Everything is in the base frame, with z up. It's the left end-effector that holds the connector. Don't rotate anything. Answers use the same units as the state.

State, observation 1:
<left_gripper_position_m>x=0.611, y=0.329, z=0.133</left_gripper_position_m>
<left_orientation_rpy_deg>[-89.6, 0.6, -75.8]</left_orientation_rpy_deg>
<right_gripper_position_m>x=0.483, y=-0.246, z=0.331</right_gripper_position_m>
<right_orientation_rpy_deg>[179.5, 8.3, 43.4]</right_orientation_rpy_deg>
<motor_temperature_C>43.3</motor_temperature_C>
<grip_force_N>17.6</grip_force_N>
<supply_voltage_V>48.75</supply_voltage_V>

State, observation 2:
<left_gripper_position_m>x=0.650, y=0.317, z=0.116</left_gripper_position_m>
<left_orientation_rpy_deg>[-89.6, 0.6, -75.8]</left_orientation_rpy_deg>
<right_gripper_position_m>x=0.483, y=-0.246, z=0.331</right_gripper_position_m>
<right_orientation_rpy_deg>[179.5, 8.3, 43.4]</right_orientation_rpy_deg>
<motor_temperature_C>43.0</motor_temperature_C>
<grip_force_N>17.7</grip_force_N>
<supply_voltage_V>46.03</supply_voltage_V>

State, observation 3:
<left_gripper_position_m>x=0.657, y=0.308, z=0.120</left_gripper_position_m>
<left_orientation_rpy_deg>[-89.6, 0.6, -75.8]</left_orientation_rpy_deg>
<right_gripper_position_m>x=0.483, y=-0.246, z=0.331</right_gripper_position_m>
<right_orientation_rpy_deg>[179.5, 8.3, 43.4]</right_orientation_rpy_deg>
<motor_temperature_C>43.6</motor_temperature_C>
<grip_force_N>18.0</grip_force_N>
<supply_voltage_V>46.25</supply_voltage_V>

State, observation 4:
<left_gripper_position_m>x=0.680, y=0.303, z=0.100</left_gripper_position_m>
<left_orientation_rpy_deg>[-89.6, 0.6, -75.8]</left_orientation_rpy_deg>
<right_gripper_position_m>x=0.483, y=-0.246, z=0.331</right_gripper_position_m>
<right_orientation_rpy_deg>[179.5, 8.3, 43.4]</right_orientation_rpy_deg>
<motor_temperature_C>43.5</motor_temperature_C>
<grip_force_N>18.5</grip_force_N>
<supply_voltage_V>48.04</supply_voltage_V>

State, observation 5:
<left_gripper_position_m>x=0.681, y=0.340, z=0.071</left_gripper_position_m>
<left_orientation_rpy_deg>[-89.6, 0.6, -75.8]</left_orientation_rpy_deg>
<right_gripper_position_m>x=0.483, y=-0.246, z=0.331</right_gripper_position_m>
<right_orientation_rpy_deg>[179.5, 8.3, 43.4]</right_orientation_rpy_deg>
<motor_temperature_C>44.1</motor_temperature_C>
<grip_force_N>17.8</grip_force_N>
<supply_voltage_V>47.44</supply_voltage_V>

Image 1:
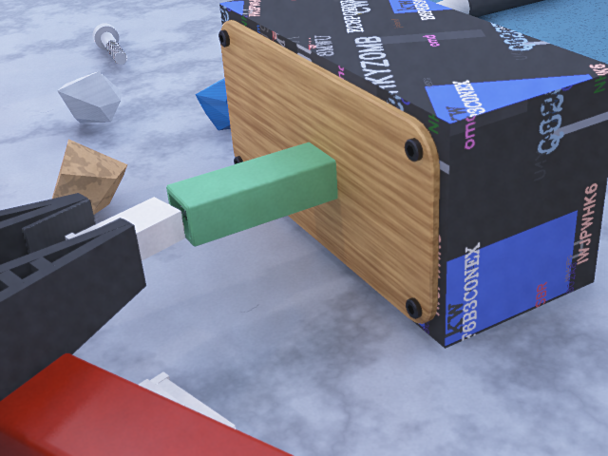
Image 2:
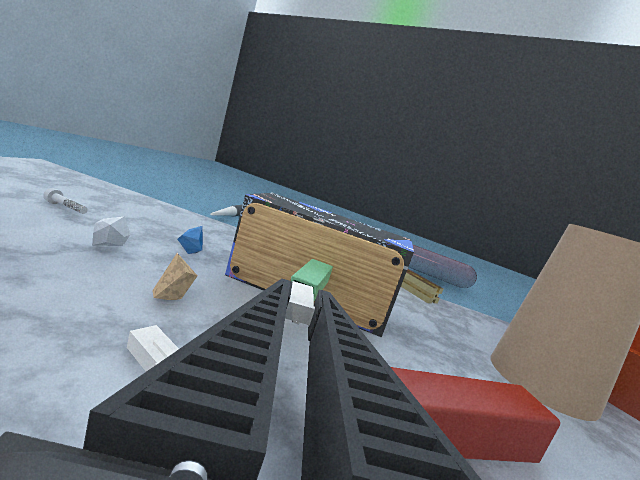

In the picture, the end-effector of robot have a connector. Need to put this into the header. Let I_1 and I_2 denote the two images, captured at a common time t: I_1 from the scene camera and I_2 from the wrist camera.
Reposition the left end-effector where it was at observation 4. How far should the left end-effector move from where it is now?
x=-0.001, y=-0.037, z=0.029
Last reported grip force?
17.8 N
